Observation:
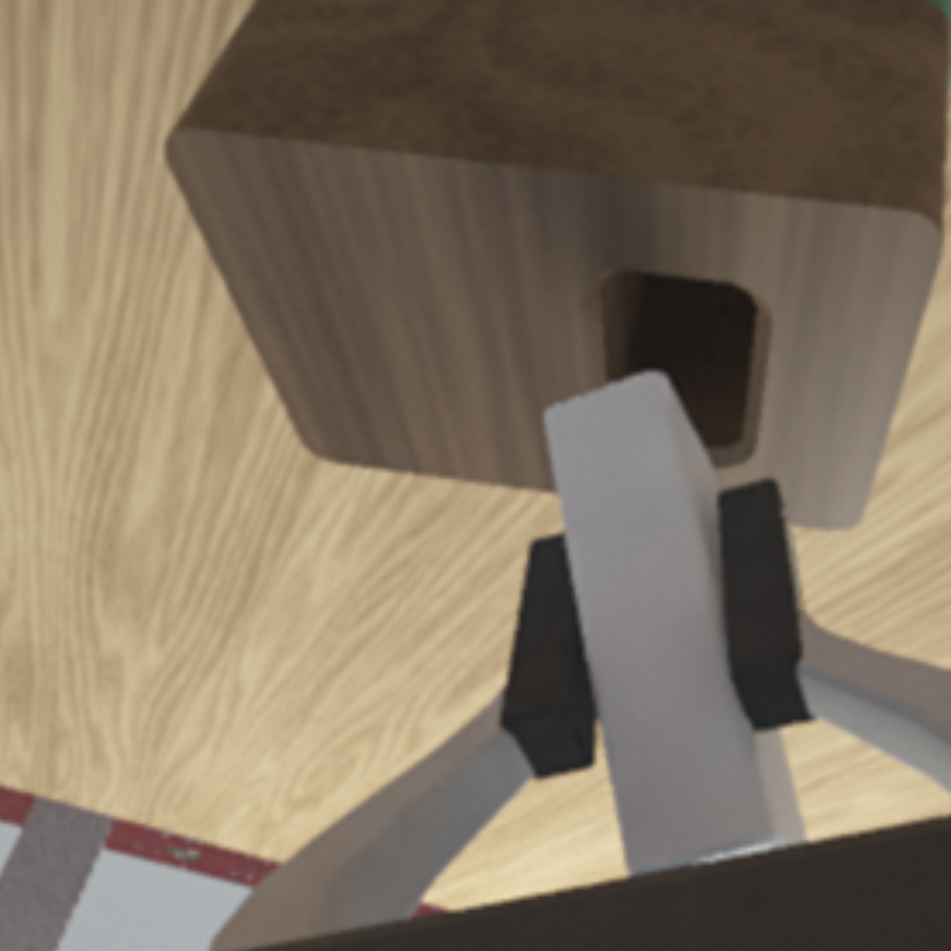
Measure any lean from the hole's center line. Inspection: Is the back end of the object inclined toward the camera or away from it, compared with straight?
The back end is inclined 3° away from the camera.
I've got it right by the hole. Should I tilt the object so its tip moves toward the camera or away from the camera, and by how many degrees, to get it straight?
Tip away from the camera, 3°
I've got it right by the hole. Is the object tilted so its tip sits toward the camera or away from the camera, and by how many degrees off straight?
Tip toward the camera, 3°
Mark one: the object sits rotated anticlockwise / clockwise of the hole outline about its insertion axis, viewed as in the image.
anticlockwise
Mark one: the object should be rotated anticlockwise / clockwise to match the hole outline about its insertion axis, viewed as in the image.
clockwise
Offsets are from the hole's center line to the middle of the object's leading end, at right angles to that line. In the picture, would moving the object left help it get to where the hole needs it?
No
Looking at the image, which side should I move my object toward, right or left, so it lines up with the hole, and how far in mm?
Right, 3 mm
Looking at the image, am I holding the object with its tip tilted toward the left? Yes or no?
Yes
